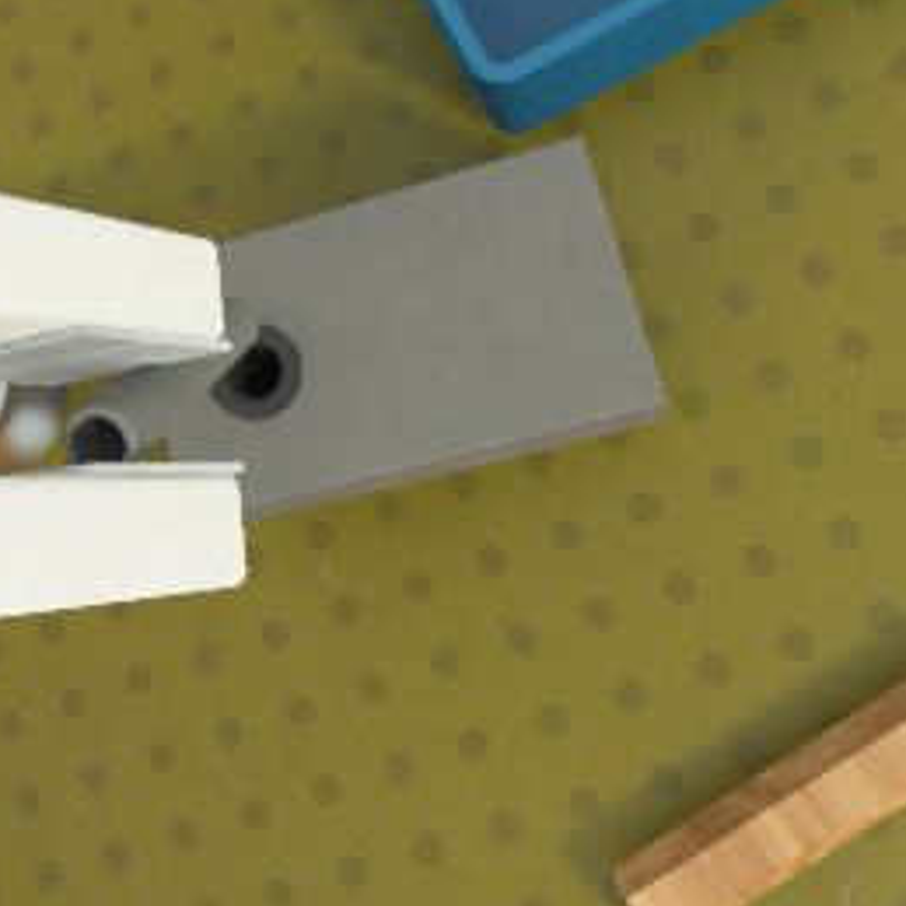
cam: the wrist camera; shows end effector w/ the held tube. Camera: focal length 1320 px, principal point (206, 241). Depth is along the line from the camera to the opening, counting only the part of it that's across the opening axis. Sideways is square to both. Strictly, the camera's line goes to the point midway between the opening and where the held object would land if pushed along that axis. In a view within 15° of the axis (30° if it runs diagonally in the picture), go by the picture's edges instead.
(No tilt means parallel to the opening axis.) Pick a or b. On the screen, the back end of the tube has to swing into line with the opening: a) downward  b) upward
b

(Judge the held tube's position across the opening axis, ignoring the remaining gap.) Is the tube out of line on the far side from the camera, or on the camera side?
On the far side from the camera, 2.1 mm.

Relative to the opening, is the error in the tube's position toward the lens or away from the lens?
Away from the lens

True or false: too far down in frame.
False

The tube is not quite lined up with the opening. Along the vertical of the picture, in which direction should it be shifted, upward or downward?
Downward

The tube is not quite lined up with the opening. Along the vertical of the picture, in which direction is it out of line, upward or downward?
Upward

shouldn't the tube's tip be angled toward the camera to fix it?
yes

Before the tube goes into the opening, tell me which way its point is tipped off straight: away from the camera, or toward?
Away

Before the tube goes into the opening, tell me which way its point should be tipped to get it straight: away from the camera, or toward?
Toward
